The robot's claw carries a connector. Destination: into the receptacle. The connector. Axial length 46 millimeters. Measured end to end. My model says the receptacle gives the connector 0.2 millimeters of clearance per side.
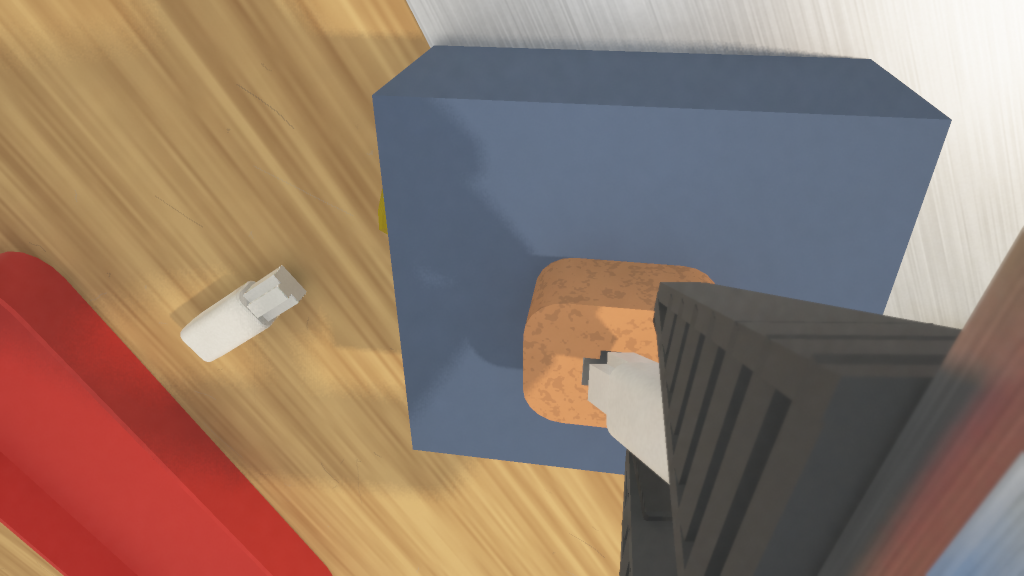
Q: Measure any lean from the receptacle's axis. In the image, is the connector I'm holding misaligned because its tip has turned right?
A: No

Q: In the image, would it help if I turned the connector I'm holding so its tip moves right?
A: Yes

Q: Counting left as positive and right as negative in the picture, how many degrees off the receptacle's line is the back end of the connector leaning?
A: -20°

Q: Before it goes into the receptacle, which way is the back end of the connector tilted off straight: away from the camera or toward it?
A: The back end is tilted 29° toward the camera.

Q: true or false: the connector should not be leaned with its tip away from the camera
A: true

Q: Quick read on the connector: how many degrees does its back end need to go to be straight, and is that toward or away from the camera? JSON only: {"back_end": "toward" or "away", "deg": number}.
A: {"back_end": "away", "deg": 29}

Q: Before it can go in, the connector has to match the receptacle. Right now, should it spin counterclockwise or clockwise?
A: counterclockwise

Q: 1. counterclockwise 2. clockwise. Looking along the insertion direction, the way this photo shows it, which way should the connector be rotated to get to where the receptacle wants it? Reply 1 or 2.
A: 1

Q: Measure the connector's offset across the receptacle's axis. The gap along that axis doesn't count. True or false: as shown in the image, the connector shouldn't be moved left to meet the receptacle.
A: False

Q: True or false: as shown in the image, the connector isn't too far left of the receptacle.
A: True

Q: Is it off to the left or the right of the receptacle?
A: right

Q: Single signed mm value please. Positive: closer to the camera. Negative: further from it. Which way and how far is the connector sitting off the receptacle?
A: 6.6

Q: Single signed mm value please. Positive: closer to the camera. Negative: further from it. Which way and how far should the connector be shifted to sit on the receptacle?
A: -6.6
